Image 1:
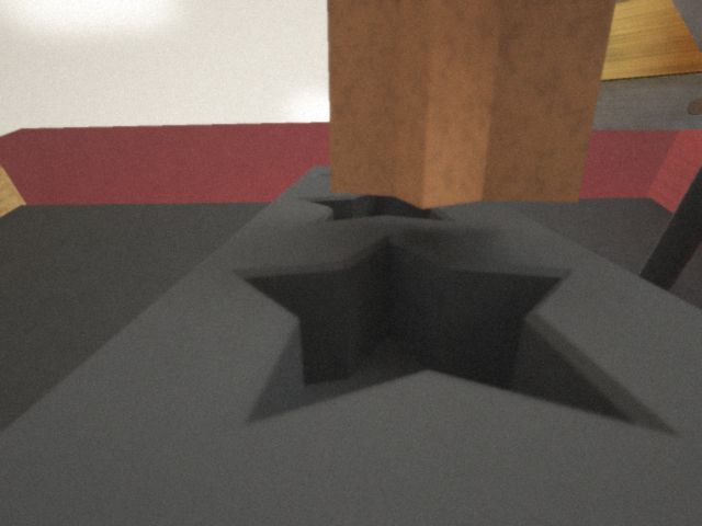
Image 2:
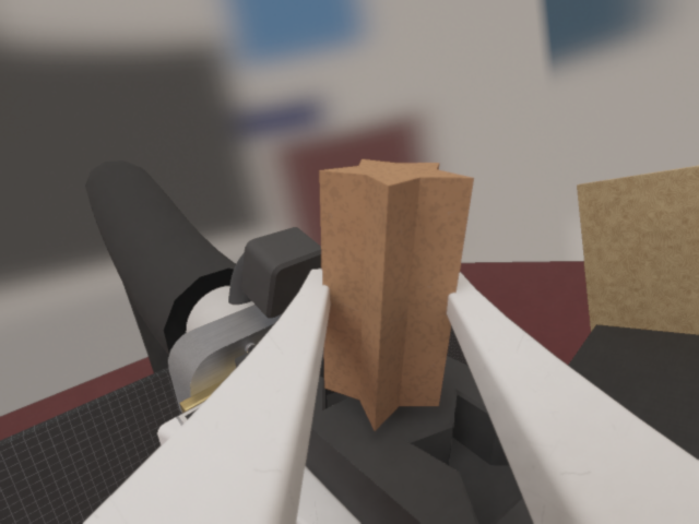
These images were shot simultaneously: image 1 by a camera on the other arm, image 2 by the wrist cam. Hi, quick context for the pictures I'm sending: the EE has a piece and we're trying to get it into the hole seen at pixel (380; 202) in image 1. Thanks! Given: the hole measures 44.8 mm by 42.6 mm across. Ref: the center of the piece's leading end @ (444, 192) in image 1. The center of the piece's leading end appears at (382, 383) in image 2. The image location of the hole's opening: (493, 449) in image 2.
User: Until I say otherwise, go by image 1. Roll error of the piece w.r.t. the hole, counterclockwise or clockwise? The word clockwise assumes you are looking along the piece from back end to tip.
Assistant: Counterclockwise
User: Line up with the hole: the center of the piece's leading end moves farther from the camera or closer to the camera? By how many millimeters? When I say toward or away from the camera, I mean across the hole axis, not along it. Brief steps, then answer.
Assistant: Image 1: tip at (444, 192), hole at (380, 202)
Image 2: tip at (382, 383), hole at (493, 449)
Let g be the gap along the axis, d the offset away from image 1's camera, and s the offset to the right in image 1
s ≈ 12.7 mm
In image 1 it looks 1.7 mm out along the axis: 0.98 g + 0.2 d - 0.01 s = 1.7
In image 2 it looks -35.5 mm across the axis (right is positive): 0.91 d - 0.41 s = -35.5
Solving: g = 8.7 mm, d = -33.3 mm
So: Farther, 33.3 mm
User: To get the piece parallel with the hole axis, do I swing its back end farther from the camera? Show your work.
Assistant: Tip at (444, 192)
20 mm back along its center line: (455, 54)
If it were straight, that would be at (456, 52)
The difference has a component of 2.0 px farther from the camera
At about 1.58 px/mm, that's 2.0 / 1.58 = 1.3 mm
Its back end leans asin(1.3 / 20) = 4° that way, so its tip points closer to the camera
So: No
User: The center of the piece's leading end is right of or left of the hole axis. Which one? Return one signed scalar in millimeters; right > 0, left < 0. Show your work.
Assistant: Tip at (444, 192), hole at (380, 202)
Gap along the axis ≈ 8.6 mm
Pushed straight in, it lands at (440, 242)
Its miss has a component of 58.6 px right
Scale that way ≈ 4.62 px/mm
Offset = 58.6 / 4.62 = 12.7 mm
So: 12.7
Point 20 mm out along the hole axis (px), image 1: (382, 121)
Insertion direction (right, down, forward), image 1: [0.01, 0.93, 0.36]
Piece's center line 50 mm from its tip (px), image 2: (391, 240)
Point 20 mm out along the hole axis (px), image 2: (502, 394)
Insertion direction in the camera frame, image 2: [0.03, 0.93, 0.37]
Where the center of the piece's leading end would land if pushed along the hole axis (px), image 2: (382, 403)
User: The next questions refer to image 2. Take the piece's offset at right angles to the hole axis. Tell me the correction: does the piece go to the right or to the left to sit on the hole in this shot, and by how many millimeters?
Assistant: To the right, 34.3 millimeters
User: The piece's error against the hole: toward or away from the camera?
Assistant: Away
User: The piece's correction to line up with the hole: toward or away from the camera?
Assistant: Toward
